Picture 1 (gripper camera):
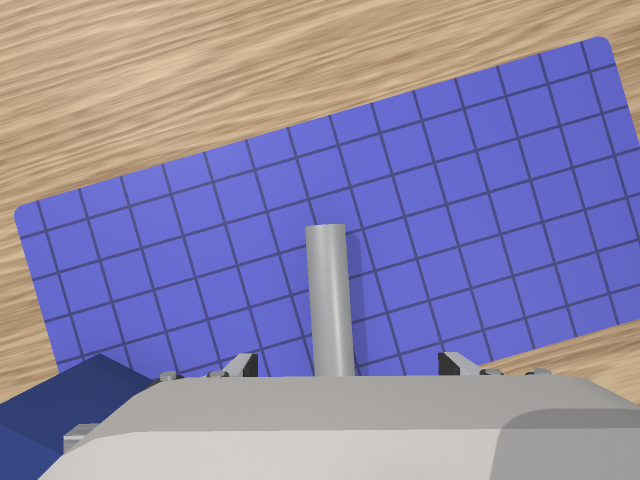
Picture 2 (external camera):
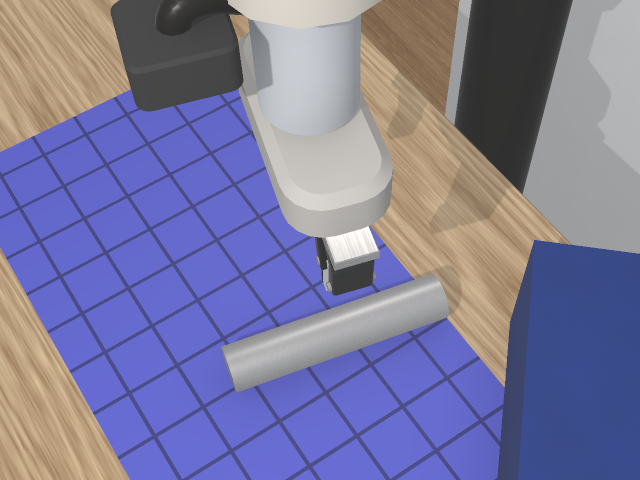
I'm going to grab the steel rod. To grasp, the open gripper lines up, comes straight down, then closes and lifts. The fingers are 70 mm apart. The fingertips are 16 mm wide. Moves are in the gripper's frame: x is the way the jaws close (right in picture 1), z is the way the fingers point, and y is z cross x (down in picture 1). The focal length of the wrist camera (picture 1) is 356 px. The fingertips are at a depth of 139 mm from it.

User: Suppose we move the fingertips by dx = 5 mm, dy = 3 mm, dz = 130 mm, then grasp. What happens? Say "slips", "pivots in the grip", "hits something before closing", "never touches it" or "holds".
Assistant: holds

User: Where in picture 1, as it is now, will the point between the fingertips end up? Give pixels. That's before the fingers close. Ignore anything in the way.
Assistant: [342, 313]

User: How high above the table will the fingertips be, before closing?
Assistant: 12 mm

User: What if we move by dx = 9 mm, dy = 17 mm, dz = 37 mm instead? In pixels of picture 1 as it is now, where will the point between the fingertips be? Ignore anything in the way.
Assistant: [360, 379]

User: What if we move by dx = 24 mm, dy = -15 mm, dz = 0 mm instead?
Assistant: [410, 335]

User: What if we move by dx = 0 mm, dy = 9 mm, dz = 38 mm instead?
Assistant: [342, 361]

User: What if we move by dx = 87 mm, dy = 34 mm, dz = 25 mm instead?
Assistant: [534, 425]
